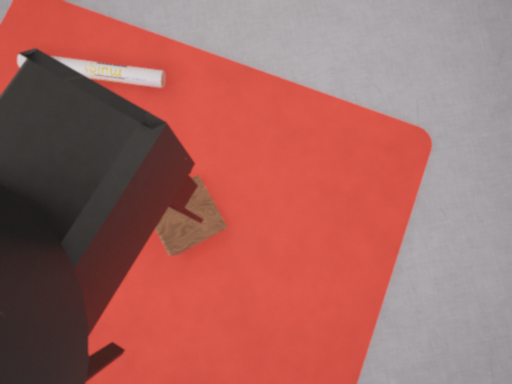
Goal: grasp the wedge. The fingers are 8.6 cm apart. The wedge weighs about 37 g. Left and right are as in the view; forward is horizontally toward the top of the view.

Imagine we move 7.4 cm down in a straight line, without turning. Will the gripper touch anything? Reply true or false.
false
